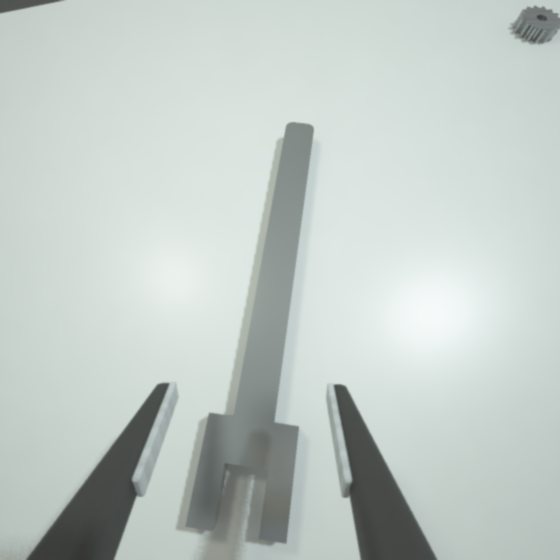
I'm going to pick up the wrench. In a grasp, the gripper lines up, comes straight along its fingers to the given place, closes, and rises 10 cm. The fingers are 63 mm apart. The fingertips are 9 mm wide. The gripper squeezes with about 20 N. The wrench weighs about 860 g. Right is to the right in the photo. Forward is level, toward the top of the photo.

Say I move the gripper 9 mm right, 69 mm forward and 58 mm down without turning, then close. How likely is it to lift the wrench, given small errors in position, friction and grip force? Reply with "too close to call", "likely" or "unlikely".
too close to call
